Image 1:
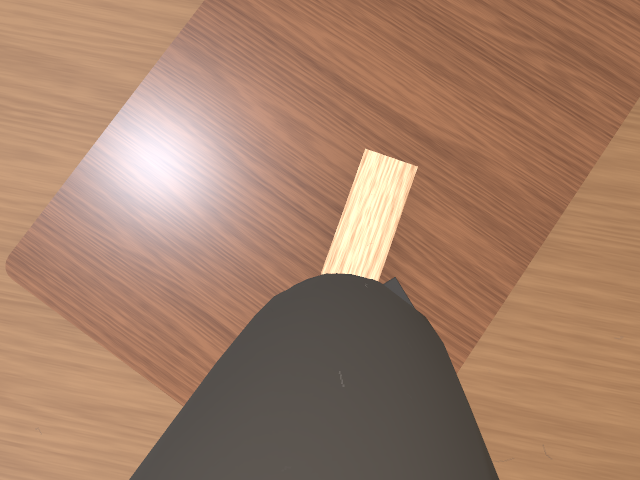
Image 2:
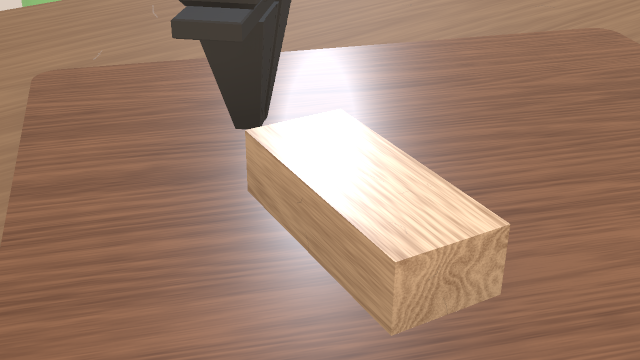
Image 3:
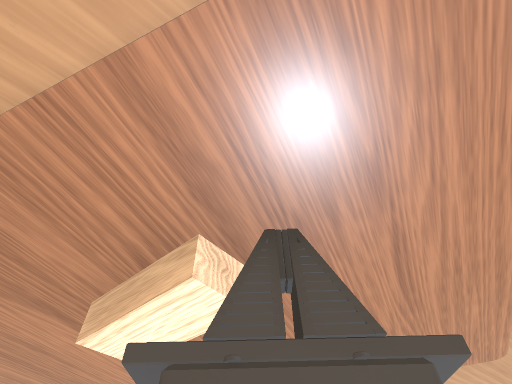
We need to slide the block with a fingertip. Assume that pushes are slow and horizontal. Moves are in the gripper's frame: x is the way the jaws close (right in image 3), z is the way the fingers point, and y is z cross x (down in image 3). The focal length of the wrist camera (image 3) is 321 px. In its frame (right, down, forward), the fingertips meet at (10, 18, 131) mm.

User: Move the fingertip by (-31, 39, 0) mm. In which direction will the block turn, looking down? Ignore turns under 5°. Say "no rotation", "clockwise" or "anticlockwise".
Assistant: clockwise
